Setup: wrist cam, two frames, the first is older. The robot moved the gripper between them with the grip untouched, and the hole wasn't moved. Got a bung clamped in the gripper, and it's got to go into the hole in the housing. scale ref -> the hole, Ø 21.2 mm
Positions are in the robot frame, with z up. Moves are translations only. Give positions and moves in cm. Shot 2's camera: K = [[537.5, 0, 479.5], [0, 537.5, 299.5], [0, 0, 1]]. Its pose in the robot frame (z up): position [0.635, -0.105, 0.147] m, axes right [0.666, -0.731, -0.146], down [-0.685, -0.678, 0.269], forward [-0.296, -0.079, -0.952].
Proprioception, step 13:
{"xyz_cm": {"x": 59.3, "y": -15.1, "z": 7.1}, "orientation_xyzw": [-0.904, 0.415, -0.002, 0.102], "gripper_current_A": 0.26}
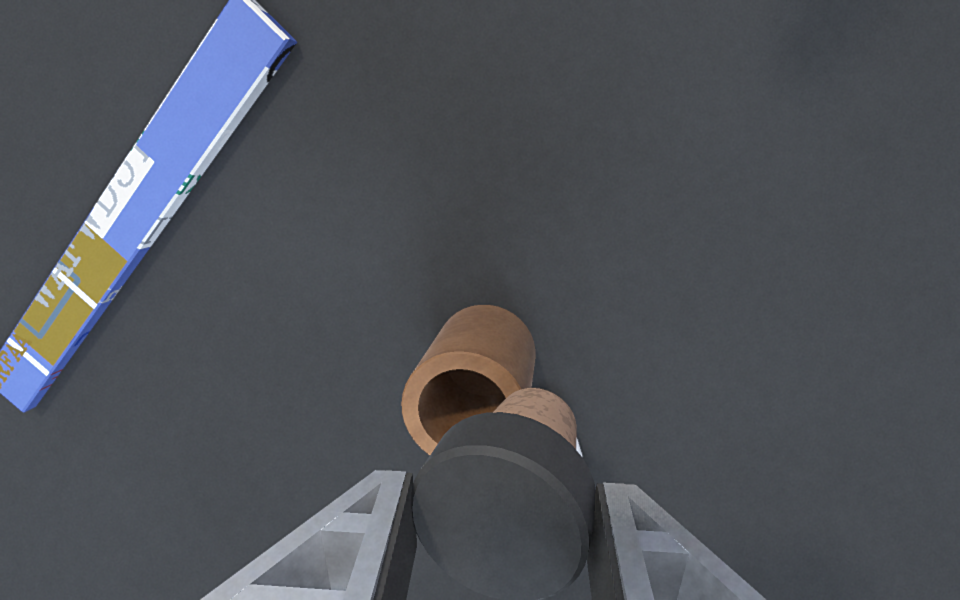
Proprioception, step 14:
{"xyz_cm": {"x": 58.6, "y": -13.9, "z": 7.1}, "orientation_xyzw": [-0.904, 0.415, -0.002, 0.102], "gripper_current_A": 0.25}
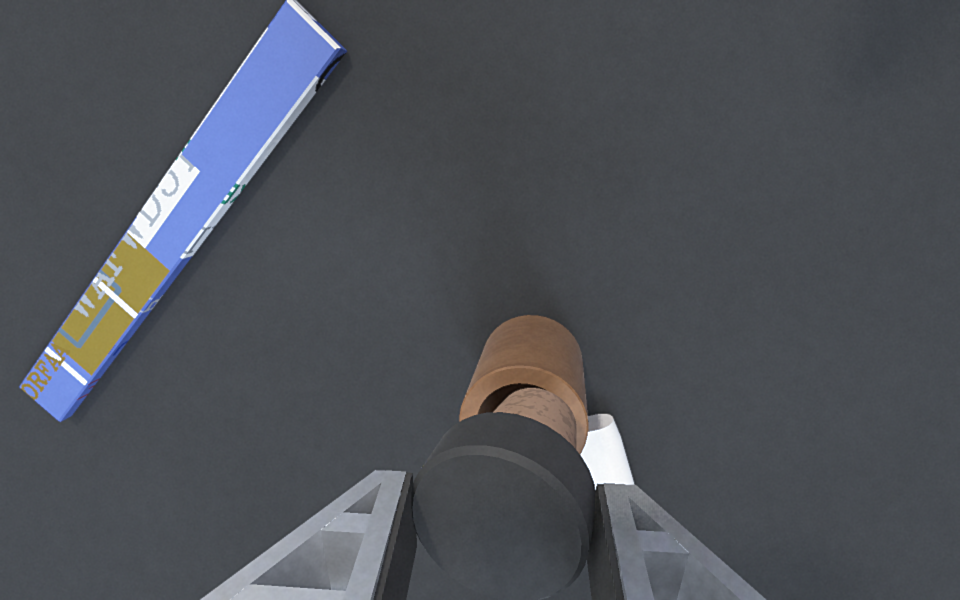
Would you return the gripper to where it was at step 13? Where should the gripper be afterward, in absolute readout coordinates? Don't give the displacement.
{"x": 59.3, "y": -15.1, "z": 7.1}
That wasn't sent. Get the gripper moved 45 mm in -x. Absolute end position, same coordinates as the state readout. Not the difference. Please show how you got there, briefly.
Now at {"x": 58.6, "y": -13.9, "z": 7.1}
Move by {"x": -4.5, "y": 0.0, "z": 0.0}
x: 58.6 - 4.5 = 54.1
y: -13.9 + 0.0 = -13.9
z: 7.1 + 0.0 = 7.1
Answer: {"x": 54.1, "y": -13.9, "z": 7.1}
